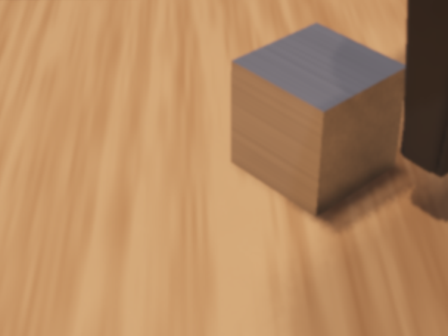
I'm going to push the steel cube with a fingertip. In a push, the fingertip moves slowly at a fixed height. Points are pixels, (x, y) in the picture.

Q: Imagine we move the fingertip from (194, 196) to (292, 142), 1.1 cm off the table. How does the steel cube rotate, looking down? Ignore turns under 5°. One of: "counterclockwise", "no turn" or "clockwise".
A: no turn
